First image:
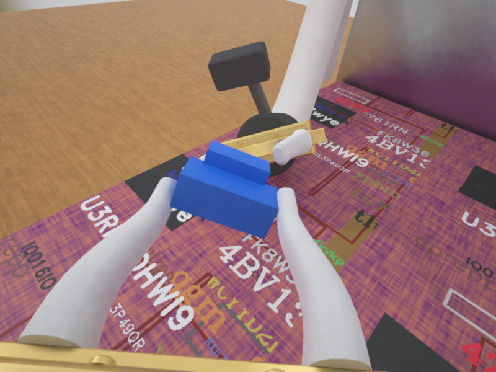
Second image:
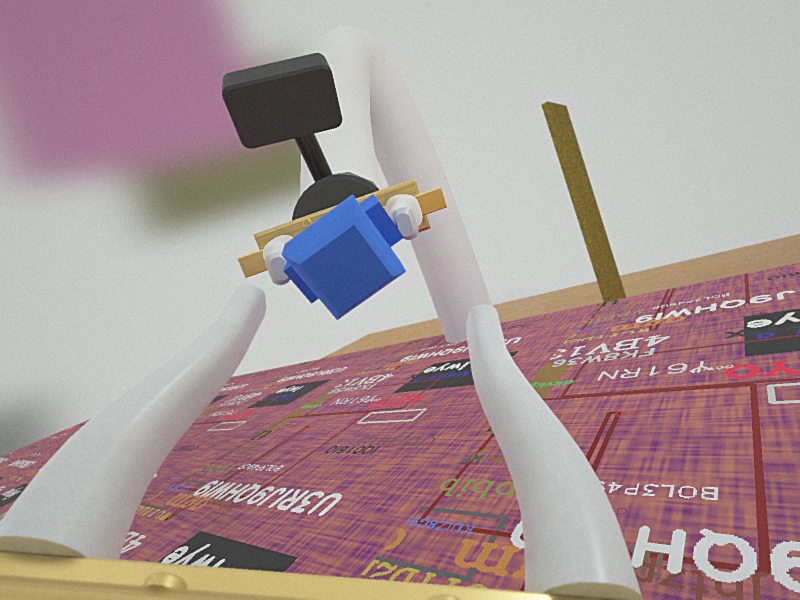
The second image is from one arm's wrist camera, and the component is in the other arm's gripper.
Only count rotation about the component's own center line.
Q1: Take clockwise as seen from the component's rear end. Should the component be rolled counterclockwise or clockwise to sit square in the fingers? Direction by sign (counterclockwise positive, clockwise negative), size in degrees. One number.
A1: 17

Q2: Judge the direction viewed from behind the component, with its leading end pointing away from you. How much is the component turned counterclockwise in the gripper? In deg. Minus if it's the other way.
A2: -17

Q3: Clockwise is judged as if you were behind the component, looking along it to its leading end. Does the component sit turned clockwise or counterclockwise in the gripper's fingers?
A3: Clockwise

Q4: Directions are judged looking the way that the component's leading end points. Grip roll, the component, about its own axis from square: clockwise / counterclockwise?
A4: Clockwise

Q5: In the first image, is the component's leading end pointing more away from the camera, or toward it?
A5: Away
